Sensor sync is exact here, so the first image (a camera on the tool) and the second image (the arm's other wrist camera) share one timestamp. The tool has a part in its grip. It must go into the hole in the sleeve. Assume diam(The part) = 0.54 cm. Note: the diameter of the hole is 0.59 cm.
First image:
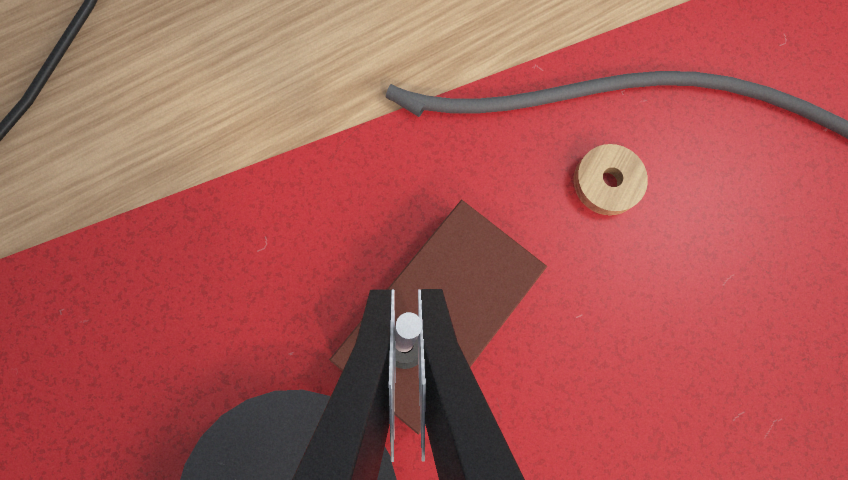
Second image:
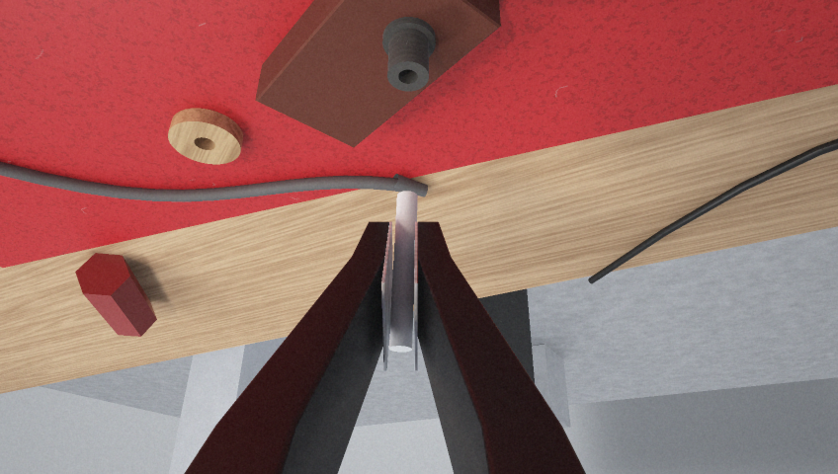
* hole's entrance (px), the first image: (405, 344)
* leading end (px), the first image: (403, 342)
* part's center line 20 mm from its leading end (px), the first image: (406, 335)
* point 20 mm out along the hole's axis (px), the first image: (405, 342)
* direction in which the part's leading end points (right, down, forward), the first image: [-0.06, 0.25, 0.97]
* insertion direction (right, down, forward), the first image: [-0.04, 0.21, 0.98]
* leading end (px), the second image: (407, 196)
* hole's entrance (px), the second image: (408, 76)
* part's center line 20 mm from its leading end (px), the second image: (404, 266)
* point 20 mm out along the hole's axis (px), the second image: (406, 129)
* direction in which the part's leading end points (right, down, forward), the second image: [0.03, -0.90, 0.44]
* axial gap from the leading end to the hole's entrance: 4.27 cm
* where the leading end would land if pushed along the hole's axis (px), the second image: (410, 74)
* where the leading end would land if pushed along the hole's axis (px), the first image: (402, 347)
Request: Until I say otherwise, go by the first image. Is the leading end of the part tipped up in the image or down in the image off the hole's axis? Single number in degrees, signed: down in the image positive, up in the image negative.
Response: 2
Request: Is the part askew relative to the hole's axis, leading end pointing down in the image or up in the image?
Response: down
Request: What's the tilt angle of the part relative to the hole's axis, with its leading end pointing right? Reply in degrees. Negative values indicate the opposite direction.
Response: -1
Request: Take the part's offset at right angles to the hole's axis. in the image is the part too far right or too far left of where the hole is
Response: too far left
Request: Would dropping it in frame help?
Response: No
